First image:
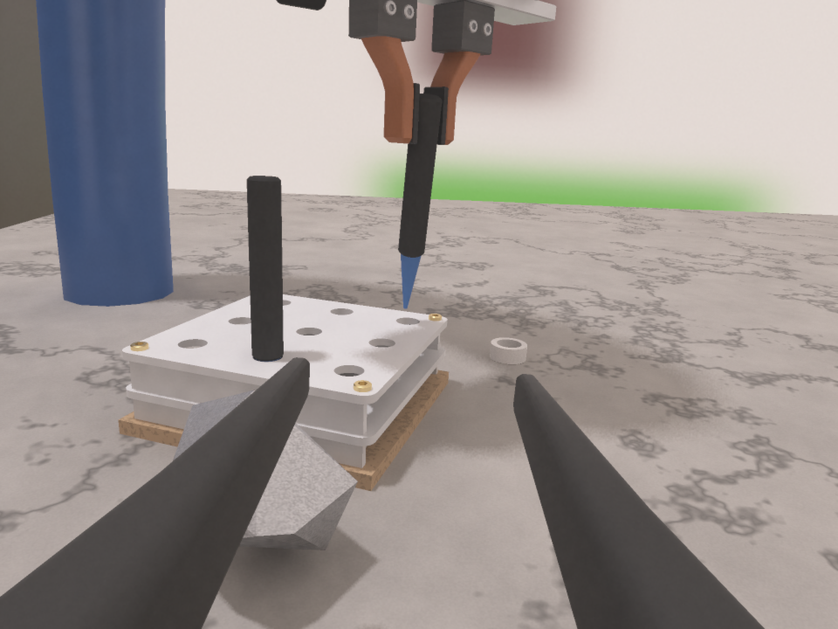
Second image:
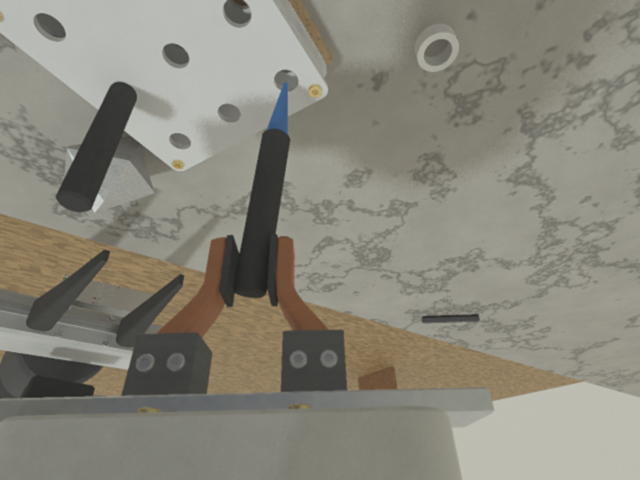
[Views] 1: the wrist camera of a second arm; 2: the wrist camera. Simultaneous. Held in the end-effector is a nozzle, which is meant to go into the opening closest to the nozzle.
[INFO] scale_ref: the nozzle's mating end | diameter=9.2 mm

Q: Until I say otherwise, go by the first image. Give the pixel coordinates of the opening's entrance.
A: [407, 321]

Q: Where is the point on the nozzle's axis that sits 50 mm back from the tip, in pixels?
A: [416, 202]

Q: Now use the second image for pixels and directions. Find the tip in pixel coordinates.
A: [285, 83]

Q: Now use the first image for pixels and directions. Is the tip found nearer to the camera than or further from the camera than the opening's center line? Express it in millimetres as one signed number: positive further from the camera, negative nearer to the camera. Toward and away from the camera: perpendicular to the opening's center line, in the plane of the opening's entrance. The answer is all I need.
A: 1.8

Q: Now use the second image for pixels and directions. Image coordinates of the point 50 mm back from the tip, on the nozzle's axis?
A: [267, 185]

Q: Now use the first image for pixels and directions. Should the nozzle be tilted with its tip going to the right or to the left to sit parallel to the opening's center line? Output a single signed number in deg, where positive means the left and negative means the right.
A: -3

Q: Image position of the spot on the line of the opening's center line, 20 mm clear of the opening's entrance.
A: [409, 277]

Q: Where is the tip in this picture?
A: [405, 307]

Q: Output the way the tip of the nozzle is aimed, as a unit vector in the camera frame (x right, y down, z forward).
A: [-0.10, 0.86, 0.50]

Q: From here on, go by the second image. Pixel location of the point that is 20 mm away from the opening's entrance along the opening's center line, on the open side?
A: [284, 109]

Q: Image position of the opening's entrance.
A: [286, 80]

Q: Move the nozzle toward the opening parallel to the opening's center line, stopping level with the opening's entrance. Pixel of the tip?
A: [286, 76]

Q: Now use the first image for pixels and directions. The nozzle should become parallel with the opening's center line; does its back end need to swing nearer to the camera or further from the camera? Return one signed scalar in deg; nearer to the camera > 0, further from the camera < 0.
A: -14

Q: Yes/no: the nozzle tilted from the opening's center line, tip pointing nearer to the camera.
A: No

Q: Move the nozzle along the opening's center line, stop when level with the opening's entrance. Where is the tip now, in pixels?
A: [404, 319]

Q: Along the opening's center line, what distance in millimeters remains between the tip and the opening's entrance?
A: 5.7 mm
